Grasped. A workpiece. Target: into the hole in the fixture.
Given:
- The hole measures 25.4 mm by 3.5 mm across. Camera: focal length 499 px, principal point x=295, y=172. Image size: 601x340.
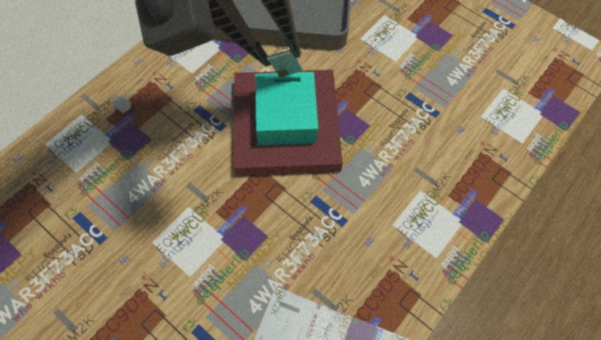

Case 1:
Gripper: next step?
Swing the workpiece's top 20.9° to the right, pivoting on its lower end. Shift the workpiece 3.8 mm to the left and 3.7 mm toward the viewer. Then push it straight in.
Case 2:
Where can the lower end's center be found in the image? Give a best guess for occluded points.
x=291, y=73
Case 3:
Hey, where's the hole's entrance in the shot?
x=287, y=80
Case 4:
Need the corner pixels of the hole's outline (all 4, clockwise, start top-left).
x=274, y=79, x=300, y=78, x=300, y=81, x=274, y=82
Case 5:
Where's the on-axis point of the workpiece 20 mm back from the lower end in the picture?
x=283, y=61
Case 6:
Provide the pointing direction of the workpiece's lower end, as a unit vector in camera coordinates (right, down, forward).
[0.35, 0.40, 0.85]
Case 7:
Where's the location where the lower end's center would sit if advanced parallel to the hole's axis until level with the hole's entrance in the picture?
x=291, y=77
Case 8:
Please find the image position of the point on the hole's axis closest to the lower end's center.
x=287, y=76
